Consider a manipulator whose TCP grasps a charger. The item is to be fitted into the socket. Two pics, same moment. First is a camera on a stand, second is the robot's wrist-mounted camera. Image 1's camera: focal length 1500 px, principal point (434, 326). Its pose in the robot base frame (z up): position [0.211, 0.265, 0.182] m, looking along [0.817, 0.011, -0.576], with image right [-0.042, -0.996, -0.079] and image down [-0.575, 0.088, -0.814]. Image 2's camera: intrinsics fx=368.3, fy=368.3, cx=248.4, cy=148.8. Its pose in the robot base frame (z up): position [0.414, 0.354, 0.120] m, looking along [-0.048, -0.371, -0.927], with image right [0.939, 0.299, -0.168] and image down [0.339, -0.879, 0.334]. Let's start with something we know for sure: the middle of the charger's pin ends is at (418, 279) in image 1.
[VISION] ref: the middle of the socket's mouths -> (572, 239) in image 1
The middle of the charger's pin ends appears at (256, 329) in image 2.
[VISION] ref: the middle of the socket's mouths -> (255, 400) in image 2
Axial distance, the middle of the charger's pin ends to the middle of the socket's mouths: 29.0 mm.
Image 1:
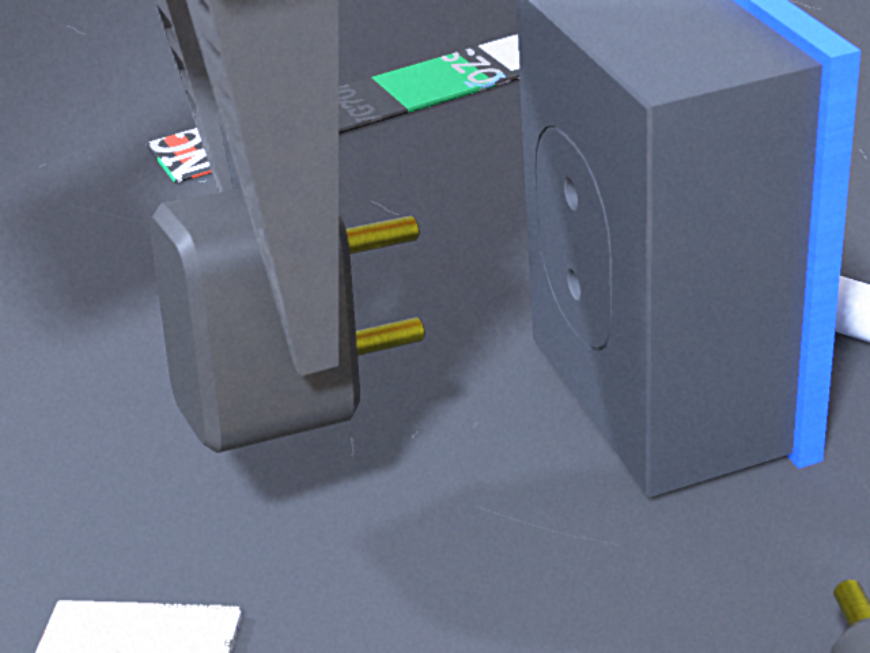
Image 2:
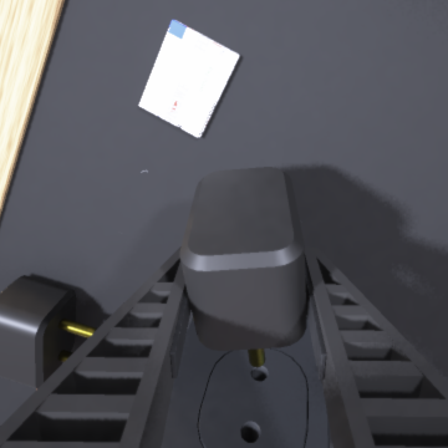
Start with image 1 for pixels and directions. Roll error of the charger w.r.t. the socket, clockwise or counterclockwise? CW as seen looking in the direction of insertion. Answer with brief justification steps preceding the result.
Across its leading end, its midline runs from (415, 216) to (422, 339)
Matched to the socket, that would run from (419, 220) to (417, 334)
So it's rolled about 9° counterclockwise
Answer: Counterclockwise
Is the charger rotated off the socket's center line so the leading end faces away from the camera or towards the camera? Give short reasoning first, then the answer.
Leading end at (418, 279)
30 mm back along its center line: (253, 314)
If it were straight, that would be at (251, 322)
The difference has a component of 2.7 px towards the camera
At about 0.7 px/mm, that's 2.7 / 0.7 = 3.9 mm
Its tail end leans asin(3.9 / 30) = 7° that way, so its leading end points away from the camera
Answer: Away
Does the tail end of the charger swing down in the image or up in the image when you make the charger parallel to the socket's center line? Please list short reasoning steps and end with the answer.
Leading end at (418, 279)
30 mm back along its center line: (253, 314)
If it were straight, that would be at (251, 322)
The difference has a component of 7.4 px up in the image
At about 5.97 px/mm, that's 7.4 / 5.97 = 1.2 mm
Its tail end leans asin(1.2 / 30) = 2° that way, so its leading end points down in the image
Answer: Down
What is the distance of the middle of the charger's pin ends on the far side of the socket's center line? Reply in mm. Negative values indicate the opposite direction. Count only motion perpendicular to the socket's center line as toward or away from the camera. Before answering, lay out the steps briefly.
Image 1: leading end at (418, 279), socket at (572, 239)
Image 2: leading end at (256, 329), socket at (255, 400)
Let g be the gap along the axis, d the offset away from image 1's camera, and s the offset downward in image 1
s ≈ -0.2 mm
In image 1 it looks 27.4 mm out along the axis: 0.94 g + 0.33 d = 27.4
In image 2 it looks 0.0 mm across the axis (right is positive): 0.89 d - 0.45 s = 0.0
Solving: g = 29.2 mm, d = -0.1 mm
Answer: -0.1
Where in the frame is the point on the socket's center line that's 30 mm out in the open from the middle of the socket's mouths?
(413, 281)
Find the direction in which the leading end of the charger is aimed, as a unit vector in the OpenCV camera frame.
[0.91, -0.21, 0.35]
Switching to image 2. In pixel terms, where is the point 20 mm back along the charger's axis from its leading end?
(250, 276)
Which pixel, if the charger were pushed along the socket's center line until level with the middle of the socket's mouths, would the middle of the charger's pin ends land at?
(255, 401)
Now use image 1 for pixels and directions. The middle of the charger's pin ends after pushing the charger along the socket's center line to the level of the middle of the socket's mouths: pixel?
(572, 238)
